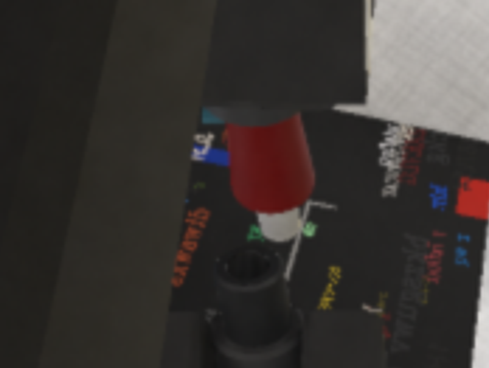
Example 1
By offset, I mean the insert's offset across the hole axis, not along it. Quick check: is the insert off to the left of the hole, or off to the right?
It's off to the right.

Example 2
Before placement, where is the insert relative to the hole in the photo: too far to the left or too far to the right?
It's too far to the right.

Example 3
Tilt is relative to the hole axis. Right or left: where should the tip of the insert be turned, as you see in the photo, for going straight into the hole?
left

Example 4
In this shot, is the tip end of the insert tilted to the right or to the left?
It's tilted to the right.

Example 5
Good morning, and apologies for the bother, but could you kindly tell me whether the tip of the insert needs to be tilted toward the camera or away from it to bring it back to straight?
Toward

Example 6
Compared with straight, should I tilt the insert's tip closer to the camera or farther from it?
Closer to the camera.

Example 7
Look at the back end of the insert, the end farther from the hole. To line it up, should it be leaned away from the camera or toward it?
Away
